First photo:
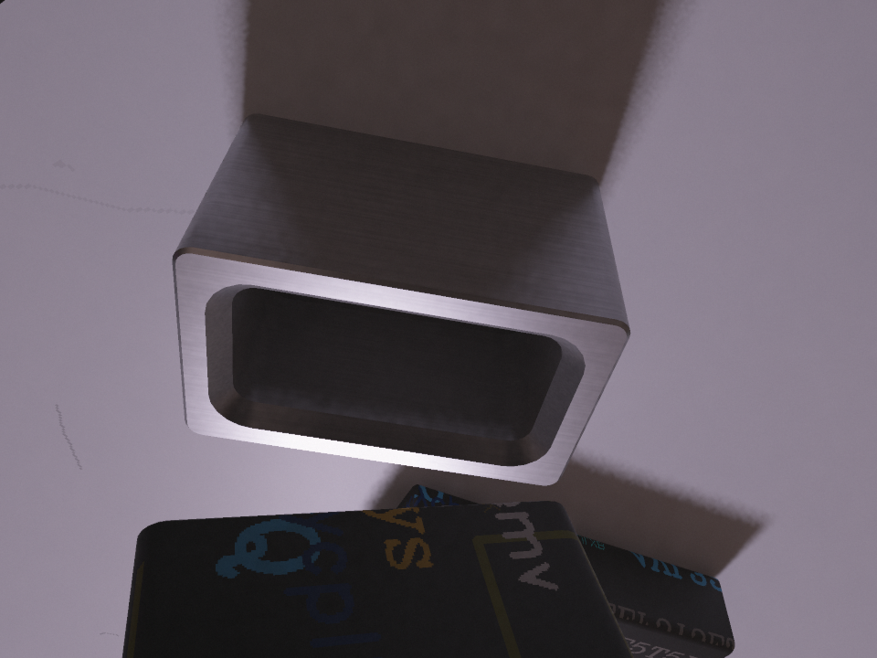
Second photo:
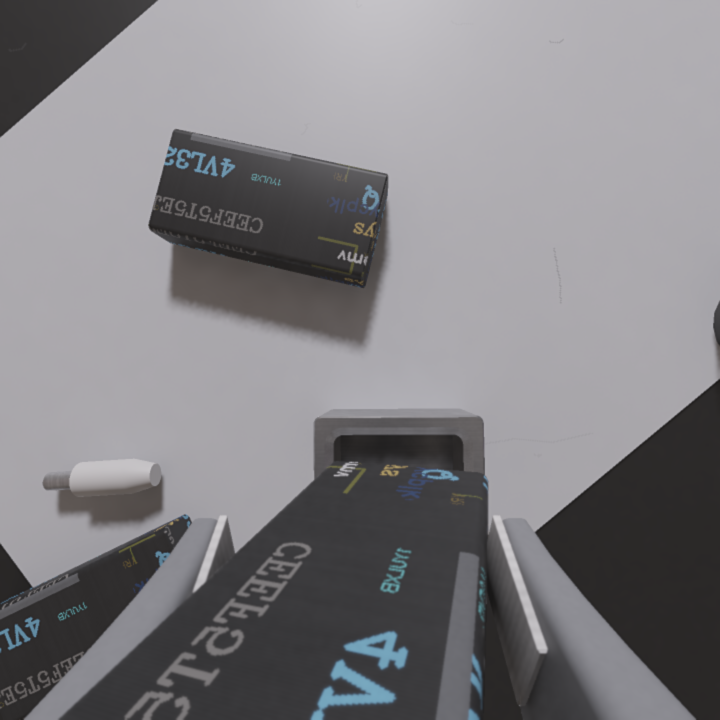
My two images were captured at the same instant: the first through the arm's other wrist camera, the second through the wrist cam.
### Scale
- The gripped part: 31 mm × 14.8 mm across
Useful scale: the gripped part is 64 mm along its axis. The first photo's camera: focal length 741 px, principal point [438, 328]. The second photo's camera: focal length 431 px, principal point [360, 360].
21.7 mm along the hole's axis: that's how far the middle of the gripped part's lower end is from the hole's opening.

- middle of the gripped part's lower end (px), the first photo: [358, 572]
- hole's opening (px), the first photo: [390, 385]
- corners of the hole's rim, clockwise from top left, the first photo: [226, 297], [570, 354], [526, 458], [228, 412]
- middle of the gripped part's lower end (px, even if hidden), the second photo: [405, 502]
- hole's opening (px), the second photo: [398, 468]
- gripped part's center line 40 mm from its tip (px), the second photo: [331, 661]
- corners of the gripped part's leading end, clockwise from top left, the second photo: [331, 461], [486, 474], [485, 546], [334, 527]
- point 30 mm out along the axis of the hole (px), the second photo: [403, 504]
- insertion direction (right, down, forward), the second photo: [0.06, 0.04, 1.00]
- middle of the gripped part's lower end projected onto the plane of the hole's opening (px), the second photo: [401, 477]
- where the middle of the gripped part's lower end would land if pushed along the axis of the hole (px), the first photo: [386, 370]

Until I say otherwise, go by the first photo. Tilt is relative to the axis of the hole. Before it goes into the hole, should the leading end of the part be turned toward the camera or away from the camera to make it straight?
toward

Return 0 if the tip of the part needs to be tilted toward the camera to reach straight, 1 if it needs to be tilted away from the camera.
0

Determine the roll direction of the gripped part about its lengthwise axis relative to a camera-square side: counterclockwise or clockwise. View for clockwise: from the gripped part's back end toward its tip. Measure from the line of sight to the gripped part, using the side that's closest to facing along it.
clockwise

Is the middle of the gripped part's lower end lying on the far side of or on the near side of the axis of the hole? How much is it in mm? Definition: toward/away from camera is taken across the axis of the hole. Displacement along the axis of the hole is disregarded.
near side, 2.0 mm

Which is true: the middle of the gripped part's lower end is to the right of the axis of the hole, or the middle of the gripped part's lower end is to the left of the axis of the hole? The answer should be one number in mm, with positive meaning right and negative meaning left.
-0.6

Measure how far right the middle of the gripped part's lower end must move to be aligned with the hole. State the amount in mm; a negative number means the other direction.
0.6

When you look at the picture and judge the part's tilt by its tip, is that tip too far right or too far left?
The tip is too far left.

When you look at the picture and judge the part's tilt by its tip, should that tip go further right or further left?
The tip should go further right.

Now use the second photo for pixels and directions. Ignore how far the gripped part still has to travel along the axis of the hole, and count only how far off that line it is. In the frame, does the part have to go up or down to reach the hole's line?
It has to go up in the frame.
